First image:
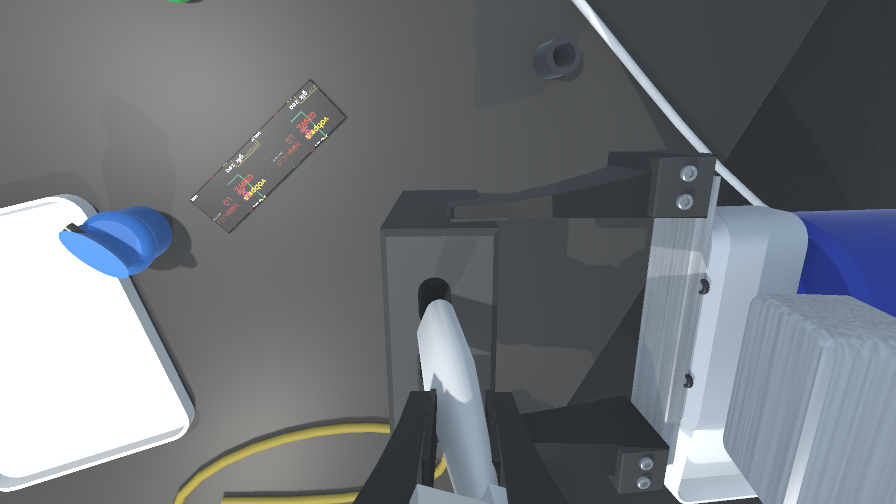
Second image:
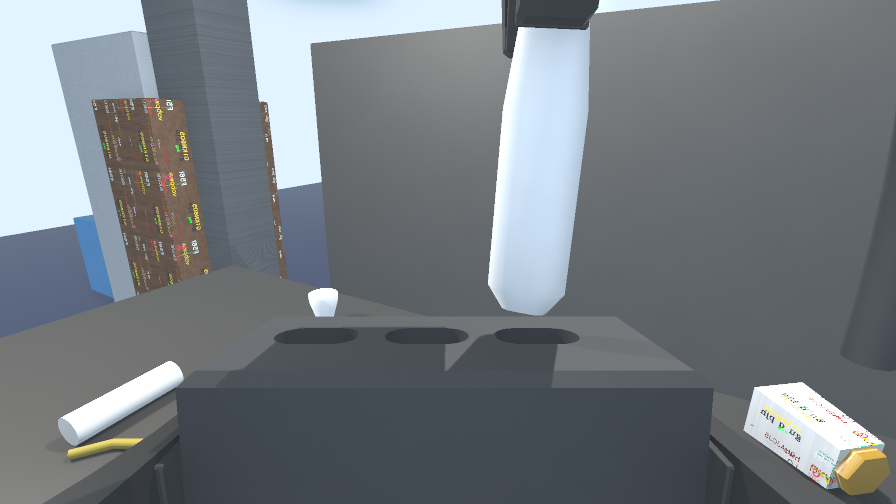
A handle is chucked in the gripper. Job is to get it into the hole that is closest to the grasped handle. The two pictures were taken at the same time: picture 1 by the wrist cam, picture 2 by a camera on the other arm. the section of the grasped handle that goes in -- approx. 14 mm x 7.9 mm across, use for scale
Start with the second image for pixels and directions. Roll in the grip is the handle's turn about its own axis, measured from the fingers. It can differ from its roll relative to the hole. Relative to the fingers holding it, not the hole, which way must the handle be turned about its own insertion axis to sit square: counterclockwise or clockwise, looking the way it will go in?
Counterclockwise
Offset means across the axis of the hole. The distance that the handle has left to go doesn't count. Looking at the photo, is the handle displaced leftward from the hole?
Yes
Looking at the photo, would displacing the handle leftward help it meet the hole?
No
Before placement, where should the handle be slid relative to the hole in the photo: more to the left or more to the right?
It should be slid more to the right.
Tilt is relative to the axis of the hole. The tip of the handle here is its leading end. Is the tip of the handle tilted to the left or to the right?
The tip is tilted to the left.
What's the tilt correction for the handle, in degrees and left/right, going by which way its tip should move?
5° right
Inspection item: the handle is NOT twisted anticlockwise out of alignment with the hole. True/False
True
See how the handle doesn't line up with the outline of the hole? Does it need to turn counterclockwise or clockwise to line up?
counterclockwise
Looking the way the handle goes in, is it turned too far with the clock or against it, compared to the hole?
With it
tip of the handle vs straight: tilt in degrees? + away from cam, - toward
+5°
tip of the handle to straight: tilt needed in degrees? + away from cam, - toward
-5°
